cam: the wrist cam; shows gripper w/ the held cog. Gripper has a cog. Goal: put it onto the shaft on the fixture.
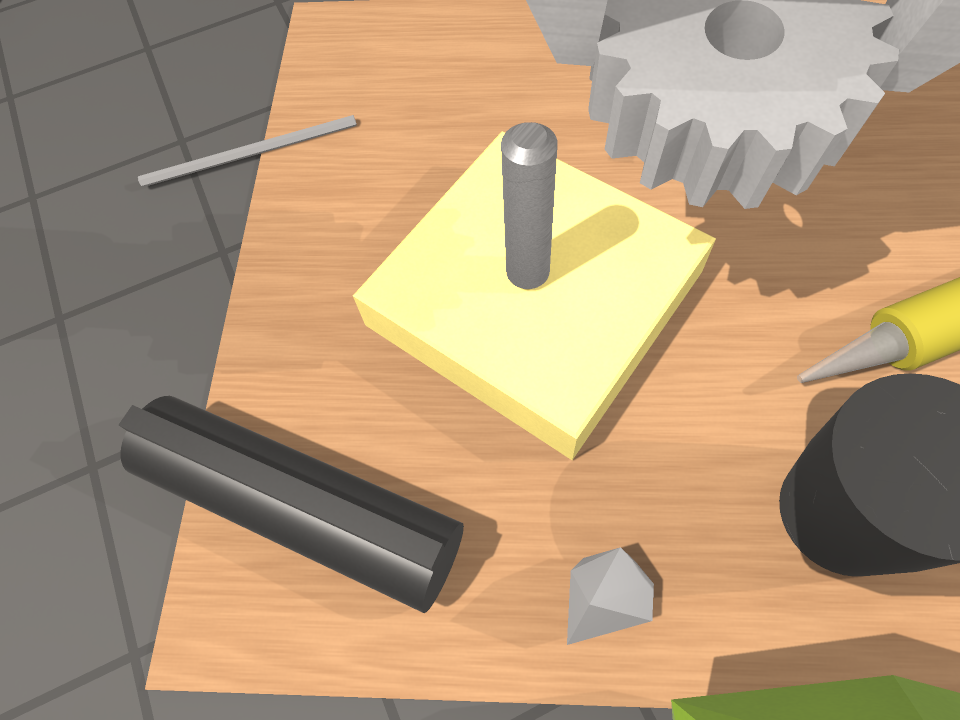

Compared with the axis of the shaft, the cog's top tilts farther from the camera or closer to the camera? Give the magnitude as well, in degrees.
Closer, 5 degrees
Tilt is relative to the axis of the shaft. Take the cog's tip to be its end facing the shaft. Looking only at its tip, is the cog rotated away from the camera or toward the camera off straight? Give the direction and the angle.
Away from the camera, 5°
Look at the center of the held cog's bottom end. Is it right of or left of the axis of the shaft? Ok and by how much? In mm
Right, 31.7 mm
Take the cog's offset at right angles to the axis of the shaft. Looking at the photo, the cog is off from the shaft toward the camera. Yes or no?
No
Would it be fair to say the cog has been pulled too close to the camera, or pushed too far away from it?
pushed
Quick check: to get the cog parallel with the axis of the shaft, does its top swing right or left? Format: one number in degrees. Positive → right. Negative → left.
-1
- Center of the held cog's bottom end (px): (718, 97)
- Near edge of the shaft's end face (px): (526, 148)
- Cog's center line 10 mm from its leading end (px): (735, 53)
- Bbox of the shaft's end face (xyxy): [511, 122, 546, 148]
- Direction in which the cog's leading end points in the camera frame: [0.06, 0.36, 0.93]
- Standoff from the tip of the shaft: 4.4 mm
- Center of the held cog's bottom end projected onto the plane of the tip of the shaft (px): (712, 116)
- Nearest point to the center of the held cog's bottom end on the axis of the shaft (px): (529, 117)
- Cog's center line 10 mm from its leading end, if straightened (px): (734, 49)
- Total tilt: 5 degrees
